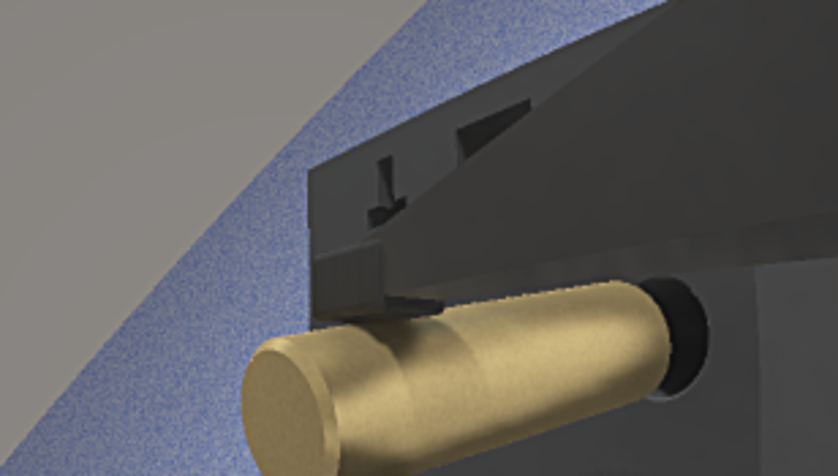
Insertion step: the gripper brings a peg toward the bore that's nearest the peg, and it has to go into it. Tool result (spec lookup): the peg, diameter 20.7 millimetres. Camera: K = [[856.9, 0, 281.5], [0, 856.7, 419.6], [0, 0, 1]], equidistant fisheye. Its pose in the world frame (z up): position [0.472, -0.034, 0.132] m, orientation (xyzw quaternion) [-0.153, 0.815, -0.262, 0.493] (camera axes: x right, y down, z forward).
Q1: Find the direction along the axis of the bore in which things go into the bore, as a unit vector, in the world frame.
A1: [0.00, -0.58, -0.81]
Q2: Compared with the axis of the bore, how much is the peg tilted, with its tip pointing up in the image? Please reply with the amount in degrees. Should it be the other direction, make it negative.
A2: 11
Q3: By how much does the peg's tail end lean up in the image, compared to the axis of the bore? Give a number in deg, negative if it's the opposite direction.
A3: -11
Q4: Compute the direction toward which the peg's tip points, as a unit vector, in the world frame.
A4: [0.06, -0.73, -0.68]
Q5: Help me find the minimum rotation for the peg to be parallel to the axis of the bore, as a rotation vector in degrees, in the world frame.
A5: [11, 3, -2]
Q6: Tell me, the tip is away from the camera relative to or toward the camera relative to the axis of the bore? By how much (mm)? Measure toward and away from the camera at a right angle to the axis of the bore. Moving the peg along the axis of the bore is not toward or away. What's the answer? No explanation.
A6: Away, 0.5 mm
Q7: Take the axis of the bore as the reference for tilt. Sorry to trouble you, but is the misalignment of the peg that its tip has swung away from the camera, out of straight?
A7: Yes
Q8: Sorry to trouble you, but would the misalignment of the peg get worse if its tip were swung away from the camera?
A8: Yes
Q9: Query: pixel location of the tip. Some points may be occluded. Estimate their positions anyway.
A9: [623, 341]
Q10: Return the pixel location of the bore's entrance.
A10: [659, 338]
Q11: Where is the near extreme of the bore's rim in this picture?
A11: [706, 342]
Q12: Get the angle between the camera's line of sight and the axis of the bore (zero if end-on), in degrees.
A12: 37 deg
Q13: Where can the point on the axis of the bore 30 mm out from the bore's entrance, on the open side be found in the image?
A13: [543, 327]
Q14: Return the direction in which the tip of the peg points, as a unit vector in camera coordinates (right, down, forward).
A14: [0.84, -0.20, 0.51]
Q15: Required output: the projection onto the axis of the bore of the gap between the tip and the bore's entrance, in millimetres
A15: 9.6 mm
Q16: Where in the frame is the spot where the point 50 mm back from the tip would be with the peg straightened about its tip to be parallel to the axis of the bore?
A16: [385, 322]
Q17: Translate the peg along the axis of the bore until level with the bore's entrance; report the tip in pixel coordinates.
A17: [656, 344]
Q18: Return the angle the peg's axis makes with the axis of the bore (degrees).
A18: 12 deg
